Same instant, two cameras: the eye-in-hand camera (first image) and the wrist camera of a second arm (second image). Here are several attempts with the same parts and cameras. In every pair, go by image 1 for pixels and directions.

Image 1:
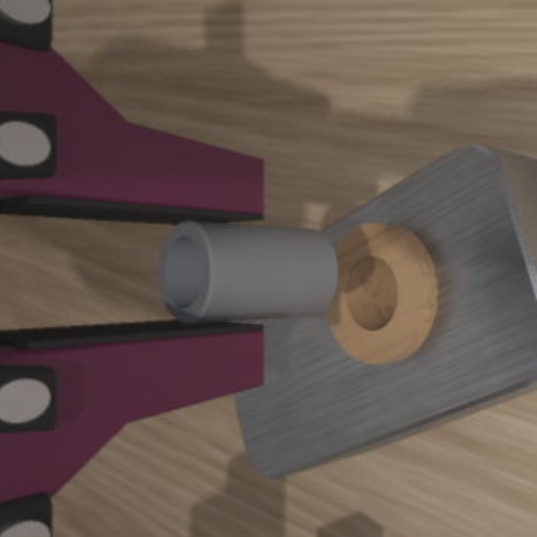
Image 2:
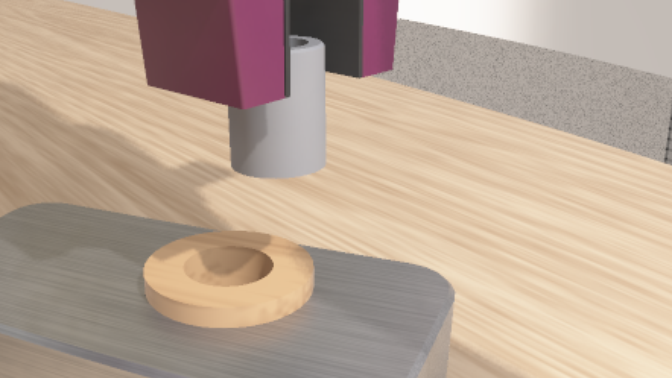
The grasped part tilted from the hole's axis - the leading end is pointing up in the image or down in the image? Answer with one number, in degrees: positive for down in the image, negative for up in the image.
0
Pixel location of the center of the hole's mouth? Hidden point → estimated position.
(371, 293)
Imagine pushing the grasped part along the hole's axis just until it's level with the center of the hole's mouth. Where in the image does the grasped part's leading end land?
(399, 272)

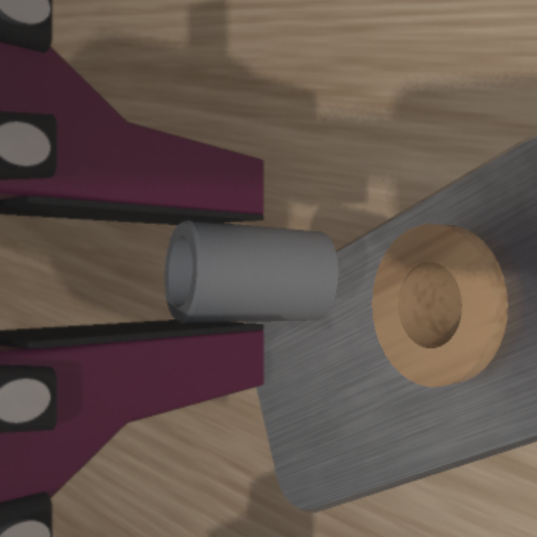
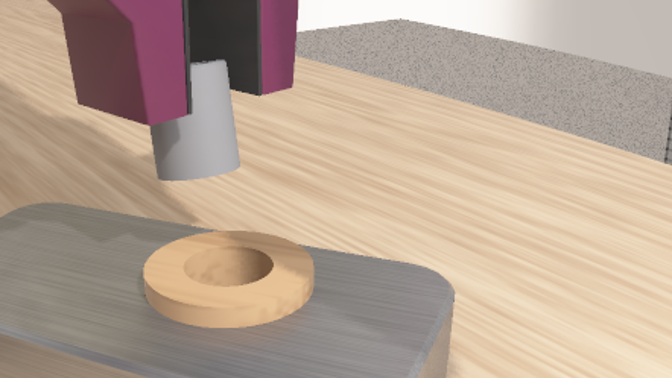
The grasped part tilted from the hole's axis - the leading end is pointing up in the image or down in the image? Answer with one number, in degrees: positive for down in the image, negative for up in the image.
3
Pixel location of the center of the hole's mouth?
(429, 305)
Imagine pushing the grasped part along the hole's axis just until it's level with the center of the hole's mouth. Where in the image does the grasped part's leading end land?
(377, 275)

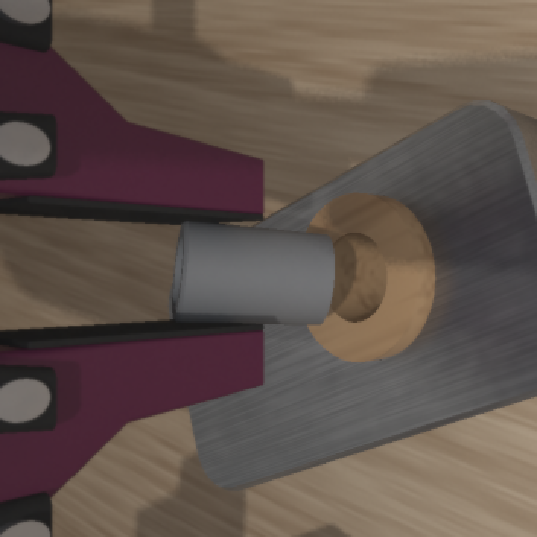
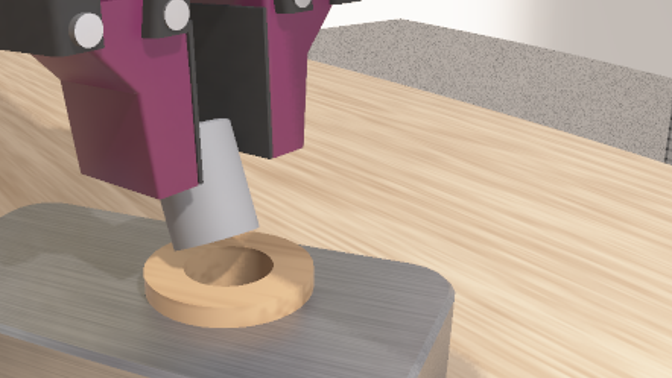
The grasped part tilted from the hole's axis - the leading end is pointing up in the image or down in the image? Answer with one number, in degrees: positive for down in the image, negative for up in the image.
5
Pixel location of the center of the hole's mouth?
(353, 277)
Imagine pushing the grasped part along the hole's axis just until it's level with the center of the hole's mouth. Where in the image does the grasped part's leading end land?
(344, 279)

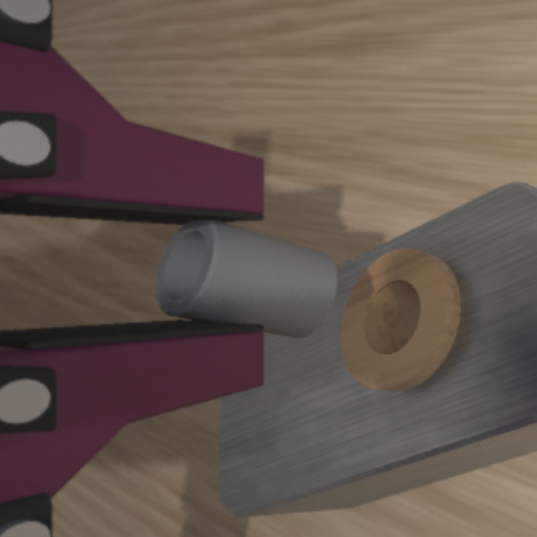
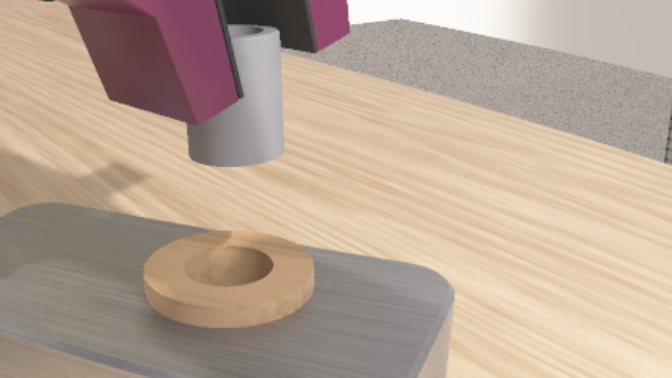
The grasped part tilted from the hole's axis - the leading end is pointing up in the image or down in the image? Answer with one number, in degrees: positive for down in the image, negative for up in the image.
0
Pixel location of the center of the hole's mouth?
(391, 316)
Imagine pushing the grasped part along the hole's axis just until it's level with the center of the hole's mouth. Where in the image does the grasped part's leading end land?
(403, 318)

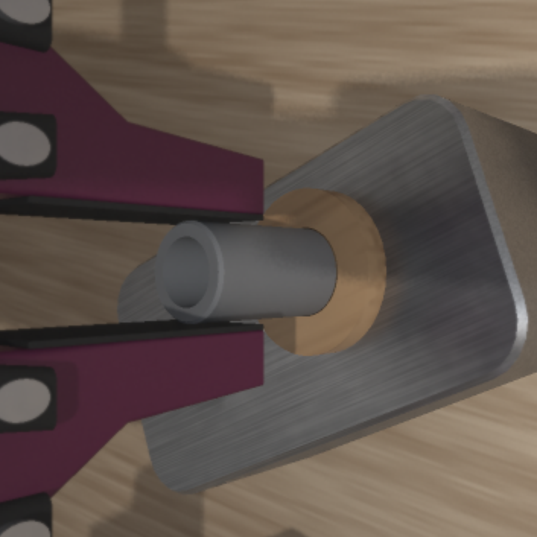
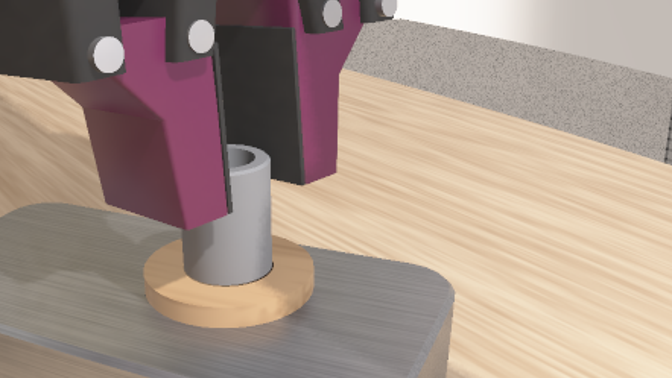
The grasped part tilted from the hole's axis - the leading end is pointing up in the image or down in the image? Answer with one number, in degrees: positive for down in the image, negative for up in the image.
0
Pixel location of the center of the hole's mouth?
(304, 272)
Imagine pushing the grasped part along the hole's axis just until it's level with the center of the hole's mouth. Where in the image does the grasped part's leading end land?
(304, 272)

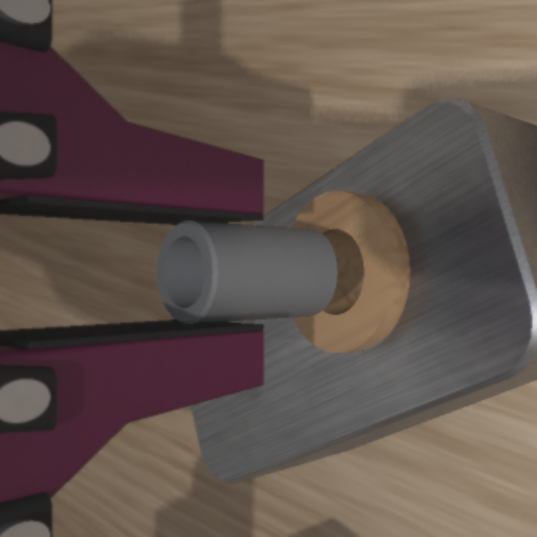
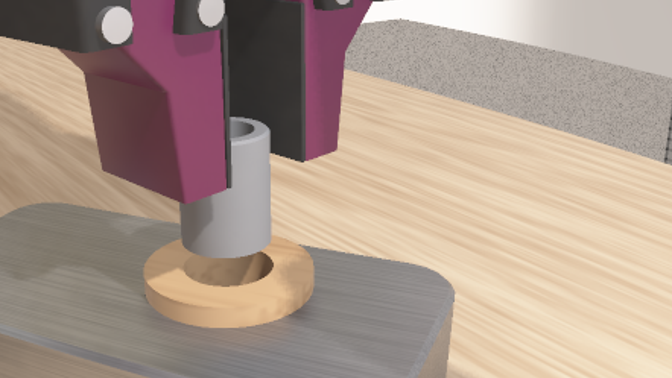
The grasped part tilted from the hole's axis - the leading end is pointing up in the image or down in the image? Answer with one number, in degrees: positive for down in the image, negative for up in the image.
0
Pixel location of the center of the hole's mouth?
(334, 271)
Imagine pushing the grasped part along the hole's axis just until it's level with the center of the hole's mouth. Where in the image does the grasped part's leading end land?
(333, 272)
